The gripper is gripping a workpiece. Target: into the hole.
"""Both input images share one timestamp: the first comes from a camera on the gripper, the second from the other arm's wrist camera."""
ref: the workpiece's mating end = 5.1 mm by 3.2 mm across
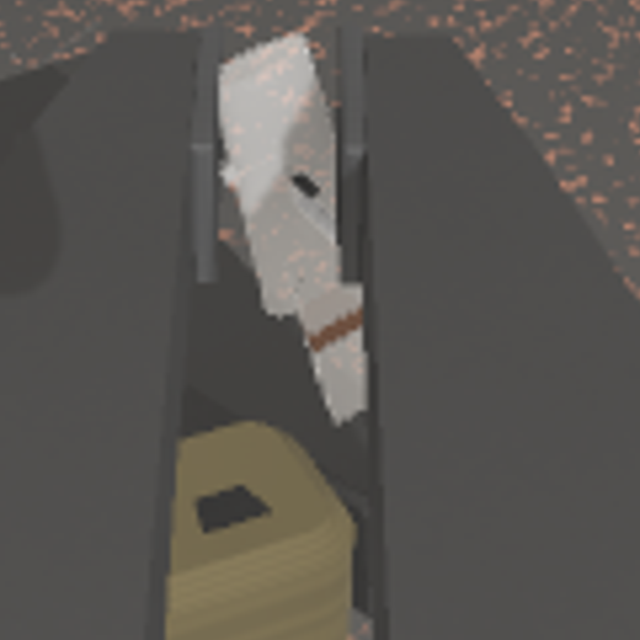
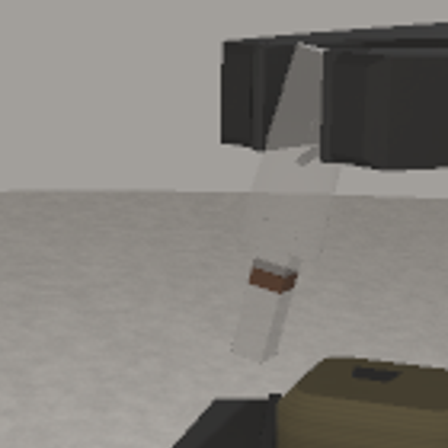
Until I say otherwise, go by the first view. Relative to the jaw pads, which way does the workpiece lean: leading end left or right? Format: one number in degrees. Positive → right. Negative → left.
13
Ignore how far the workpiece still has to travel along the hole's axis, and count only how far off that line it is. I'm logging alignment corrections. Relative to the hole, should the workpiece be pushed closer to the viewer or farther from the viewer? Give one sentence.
It should be pushed closer to the viewer.
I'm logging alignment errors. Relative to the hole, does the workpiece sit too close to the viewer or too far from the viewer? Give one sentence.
It sits too far from the viewer.
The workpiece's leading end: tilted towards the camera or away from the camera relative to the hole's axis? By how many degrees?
Away, 6°
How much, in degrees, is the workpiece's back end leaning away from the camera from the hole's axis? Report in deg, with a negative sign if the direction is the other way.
-6
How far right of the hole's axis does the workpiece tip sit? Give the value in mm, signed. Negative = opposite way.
9
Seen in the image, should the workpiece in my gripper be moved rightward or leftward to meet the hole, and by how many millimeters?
Leftward, 9 mm
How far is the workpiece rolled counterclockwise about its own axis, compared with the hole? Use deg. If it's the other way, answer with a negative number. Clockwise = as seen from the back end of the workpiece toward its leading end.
4
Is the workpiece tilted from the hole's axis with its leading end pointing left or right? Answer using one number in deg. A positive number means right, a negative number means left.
13
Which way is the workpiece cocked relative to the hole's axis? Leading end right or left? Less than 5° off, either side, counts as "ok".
Right
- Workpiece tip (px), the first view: (353, 398)
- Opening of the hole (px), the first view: (228, 507)
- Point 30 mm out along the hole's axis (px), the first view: (224, 179)
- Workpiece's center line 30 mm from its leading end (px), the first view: (269, 104)
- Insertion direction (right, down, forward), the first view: [-0.04, 0.82, 0.57]
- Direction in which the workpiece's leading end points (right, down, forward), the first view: [0.18, 0.74, 0.65]
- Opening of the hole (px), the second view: (374, 374)
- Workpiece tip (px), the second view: (250, 353)
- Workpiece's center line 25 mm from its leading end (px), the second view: (308, 135)
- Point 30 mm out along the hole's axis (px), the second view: (386, 103)
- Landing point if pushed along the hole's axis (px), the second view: (249, 374)
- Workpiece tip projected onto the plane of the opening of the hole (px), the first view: (352, 422)
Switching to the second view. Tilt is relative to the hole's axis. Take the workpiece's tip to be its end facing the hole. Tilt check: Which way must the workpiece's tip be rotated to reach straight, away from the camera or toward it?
The tip must be rotated 5° toward the camera.
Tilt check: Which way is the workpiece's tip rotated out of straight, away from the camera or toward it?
The tip is rotated 5° away from the camera.
